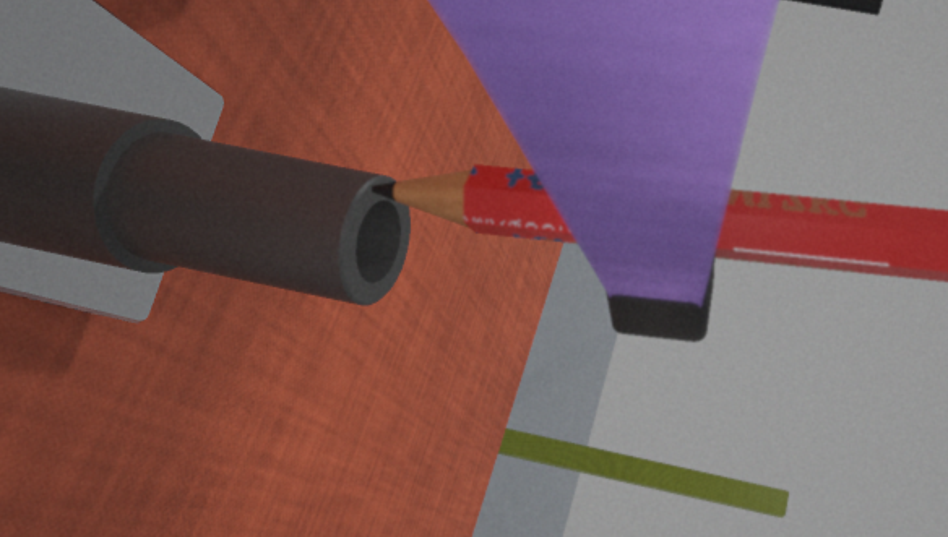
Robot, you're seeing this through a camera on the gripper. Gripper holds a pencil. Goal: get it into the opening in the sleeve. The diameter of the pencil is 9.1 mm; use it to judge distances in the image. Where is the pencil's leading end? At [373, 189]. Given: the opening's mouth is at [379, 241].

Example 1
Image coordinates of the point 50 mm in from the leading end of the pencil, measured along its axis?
[749, 226]
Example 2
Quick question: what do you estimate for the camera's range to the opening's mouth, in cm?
12.1 cm
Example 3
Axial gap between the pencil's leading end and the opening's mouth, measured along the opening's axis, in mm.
4.7 mm
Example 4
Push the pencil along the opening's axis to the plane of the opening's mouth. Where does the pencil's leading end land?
[340, 182]
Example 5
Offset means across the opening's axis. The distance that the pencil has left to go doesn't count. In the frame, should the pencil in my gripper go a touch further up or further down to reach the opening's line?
down
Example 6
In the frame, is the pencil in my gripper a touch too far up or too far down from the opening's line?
up
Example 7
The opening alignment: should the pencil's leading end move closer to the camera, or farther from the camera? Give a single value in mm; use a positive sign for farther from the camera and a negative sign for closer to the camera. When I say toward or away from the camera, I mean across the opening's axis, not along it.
12.9
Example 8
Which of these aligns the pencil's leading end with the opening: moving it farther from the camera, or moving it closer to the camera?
Farther
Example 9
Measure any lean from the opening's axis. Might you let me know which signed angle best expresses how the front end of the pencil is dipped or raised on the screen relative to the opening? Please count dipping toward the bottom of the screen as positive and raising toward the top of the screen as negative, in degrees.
+5°
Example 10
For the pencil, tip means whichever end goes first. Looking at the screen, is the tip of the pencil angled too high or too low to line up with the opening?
Too low
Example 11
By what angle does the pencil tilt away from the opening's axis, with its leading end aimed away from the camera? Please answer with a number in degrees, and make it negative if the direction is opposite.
-1
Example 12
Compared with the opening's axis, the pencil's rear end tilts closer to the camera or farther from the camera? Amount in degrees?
Farther, 1°
